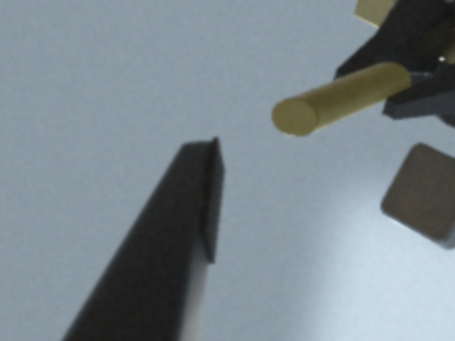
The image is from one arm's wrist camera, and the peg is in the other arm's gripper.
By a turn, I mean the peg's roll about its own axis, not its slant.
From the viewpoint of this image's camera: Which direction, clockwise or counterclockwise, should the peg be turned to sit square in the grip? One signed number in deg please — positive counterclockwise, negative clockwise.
-30

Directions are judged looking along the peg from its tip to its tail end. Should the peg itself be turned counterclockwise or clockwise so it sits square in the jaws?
Clockwise

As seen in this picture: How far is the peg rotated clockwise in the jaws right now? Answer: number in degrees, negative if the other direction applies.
-30

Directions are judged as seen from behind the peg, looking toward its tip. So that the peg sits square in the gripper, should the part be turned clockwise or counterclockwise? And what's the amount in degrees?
30 deg counterclockwise
